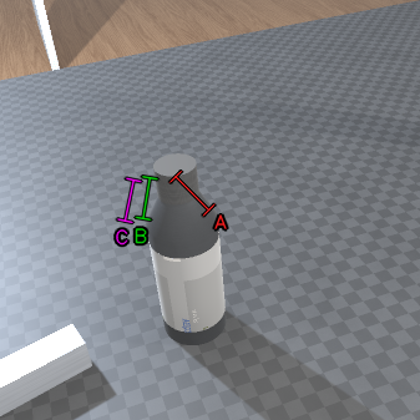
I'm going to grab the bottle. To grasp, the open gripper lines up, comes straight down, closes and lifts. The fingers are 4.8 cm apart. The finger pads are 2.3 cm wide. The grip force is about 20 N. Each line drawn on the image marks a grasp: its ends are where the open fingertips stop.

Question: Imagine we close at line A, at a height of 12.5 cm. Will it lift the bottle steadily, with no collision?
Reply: Yes.
